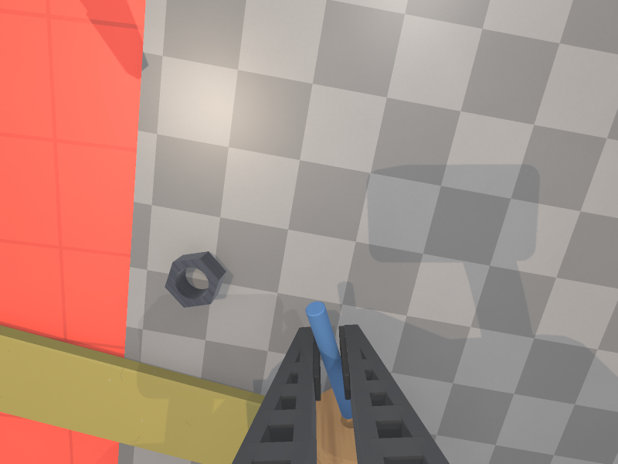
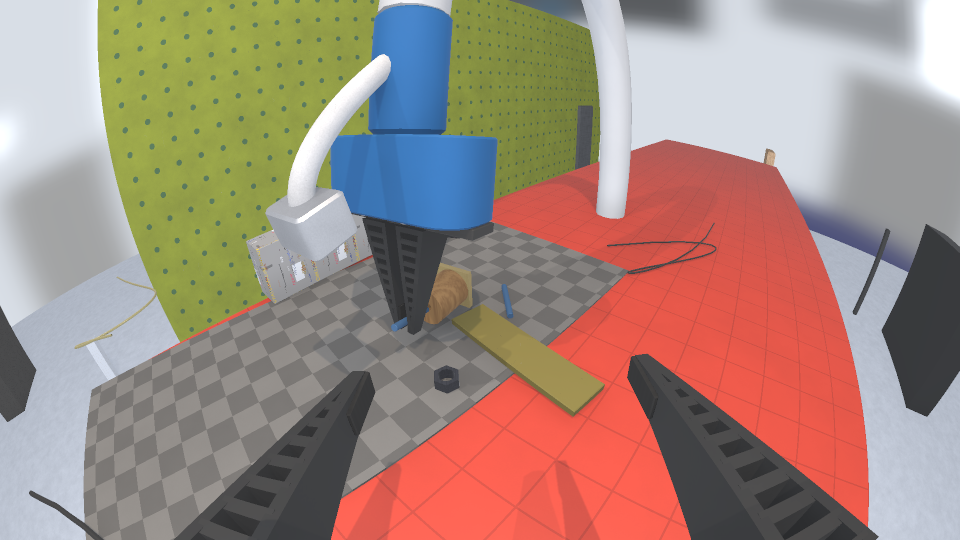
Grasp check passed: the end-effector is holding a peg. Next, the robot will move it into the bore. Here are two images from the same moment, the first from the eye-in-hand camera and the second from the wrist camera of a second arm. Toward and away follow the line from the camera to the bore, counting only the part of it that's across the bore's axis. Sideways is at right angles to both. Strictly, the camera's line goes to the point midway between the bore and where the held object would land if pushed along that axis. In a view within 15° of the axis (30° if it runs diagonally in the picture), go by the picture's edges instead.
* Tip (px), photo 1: (348, 411)
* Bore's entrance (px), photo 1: (351, 420)
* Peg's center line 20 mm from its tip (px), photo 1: (336, 372)
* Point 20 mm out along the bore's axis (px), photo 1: (349, 365)
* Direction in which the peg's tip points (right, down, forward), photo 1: [0.24, 0.84, 0.49]
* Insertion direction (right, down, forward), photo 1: [0.05, 0.98, 0.21]
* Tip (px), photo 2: (426, 309)
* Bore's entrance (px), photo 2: (427, 306)
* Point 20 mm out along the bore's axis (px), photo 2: (411, 319)
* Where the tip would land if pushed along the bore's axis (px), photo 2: (428, 307)
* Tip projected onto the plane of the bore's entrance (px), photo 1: (349, 419)

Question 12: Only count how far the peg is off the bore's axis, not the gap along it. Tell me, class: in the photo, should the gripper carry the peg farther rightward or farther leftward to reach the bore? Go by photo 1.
It should carry it farther rightward.

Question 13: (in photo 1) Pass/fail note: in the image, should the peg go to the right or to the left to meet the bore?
To the right

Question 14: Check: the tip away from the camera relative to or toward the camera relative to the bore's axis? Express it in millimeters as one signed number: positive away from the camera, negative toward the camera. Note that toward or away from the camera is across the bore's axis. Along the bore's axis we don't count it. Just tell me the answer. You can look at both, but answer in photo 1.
0

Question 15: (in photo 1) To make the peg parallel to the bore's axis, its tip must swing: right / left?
Left

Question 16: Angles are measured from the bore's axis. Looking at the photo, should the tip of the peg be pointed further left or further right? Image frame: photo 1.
It should be pointed further left.

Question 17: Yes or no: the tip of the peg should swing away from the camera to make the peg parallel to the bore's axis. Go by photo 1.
No

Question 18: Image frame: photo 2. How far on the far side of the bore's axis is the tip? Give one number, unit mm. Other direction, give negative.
0
